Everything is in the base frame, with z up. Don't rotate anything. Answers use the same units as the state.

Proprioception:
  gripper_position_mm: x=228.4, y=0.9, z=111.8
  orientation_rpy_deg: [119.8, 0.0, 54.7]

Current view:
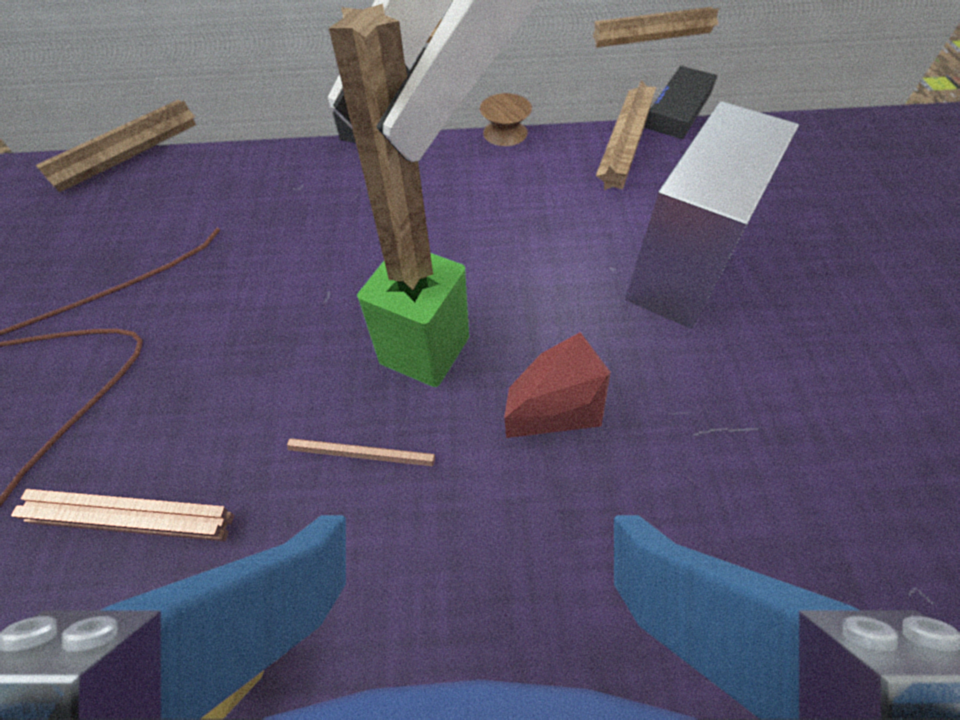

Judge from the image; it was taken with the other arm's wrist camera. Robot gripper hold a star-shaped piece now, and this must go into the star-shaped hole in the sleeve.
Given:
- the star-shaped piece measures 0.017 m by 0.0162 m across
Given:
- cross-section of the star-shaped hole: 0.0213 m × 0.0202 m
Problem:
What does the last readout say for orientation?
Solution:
[119.8, 0.0, 54.7]
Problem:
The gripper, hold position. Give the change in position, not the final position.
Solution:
x=0.0, y=0.0, z=0.0
